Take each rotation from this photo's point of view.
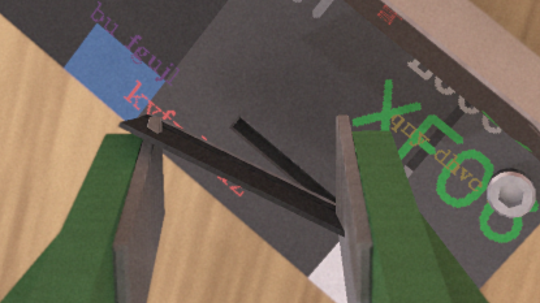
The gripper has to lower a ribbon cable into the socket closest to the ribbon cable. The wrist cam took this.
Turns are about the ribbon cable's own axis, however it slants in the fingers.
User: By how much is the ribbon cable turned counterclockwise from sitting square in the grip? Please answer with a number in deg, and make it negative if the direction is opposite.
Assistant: -26
